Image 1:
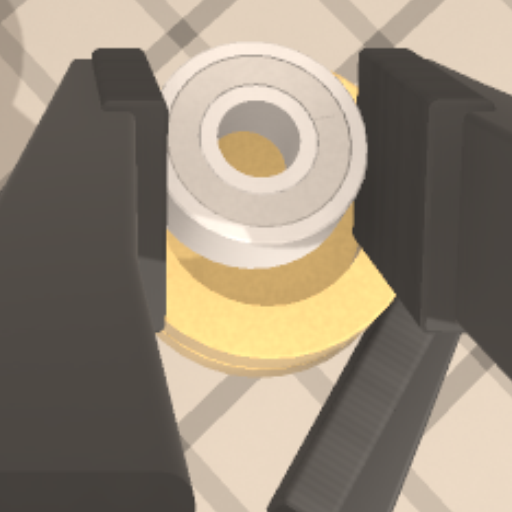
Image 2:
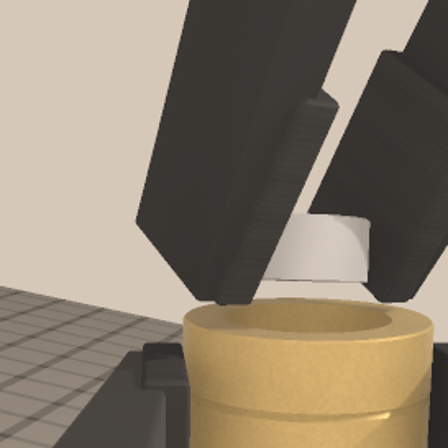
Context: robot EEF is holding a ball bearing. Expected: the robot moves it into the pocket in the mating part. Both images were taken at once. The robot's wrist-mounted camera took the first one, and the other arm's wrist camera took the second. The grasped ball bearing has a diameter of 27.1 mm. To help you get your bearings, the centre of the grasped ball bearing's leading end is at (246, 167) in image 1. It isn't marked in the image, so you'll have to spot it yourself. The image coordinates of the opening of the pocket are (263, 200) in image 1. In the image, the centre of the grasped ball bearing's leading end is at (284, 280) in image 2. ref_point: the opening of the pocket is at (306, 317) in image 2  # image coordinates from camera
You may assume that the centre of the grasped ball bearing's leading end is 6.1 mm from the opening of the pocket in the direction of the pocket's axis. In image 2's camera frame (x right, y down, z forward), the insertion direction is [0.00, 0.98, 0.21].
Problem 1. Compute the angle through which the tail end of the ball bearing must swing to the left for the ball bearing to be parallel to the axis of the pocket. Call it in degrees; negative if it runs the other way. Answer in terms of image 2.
0
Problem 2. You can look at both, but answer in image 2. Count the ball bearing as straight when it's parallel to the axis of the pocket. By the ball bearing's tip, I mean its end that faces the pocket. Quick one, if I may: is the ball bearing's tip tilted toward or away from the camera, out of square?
Toward
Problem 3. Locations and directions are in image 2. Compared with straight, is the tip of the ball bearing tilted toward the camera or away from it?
The tip is tilted 9° toward the camera.
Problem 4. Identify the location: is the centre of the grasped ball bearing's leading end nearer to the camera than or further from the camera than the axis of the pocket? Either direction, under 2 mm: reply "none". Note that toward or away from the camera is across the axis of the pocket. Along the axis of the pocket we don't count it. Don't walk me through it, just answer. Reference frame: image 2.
none
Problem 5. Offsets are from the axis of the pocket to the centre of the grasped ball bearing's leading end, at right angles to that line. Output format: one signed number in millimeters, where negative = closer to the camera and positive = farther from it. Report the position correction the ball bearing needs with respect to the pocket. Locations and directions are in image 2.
-0.7
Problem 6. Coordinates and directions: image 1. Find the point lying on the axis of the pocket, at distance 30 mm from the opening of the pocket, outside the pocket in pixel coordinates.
(281, 141)
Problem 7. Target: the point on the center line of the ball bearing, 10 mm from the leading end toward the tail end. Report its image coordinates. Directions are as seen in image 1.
(258, 139)
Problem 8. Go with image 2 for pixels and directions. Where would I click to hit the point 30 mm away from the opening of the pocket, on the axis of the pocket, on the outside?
(312, 134)
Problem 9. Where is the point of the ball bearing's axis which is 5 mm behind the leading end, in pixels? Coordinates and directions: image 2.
(285, 250)
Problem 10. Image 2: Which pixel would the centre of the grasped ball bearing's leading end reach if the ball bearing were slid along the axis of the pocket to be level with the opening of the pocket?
(283, 315)
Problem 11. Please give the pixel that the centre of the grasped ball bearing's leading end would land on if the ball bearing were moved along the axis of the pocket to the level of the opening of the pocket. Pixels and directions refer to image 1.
(243, 179)
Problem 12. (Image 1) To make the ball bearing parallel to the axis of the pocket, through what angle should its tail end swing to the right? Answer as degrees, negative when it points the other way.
-6
